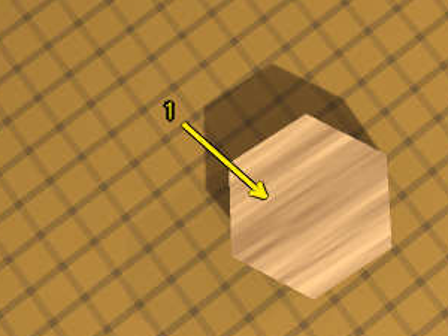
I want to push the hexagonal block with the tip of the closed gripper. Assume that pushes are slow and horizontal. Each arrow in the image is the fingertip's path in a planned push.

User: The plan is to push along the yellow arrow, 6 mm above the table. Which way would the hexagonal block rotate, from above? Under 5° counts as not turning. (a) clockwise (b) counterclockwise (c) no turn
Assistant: b
